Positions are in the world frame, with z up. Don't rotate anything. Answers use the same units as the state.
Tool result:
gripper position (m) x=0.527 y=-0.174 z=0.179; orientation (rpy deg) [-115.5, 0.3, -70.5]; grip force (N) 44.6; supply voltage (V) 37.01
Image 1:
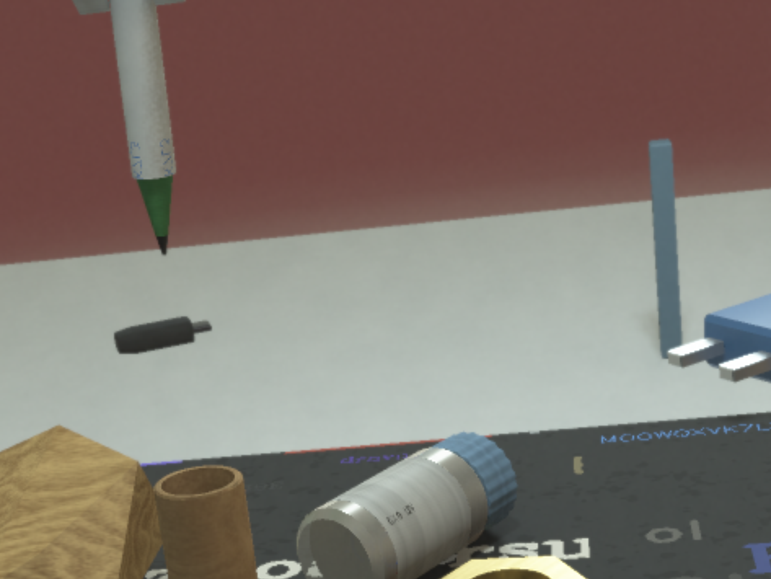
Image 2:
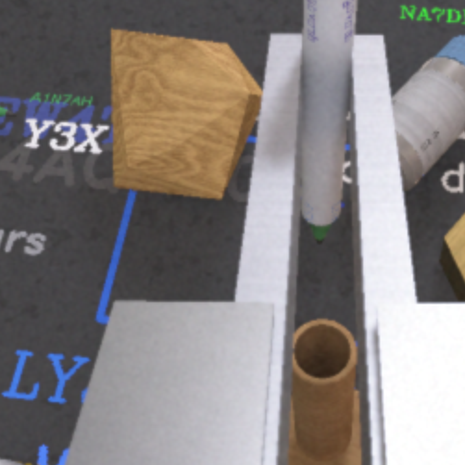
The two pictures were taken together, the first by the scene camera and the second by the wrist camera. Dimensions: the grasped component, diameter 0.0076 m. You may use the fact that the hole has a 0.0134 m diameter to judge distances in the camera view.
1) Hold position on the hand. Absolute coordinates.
x=0.527 y=-0.174 z=0.179
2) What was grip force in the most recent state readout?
44.6 N
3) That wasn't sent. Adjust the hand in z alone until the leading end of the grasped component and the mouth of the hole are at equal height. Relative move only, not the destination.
x=0.000 y=0.000 z=-0.040
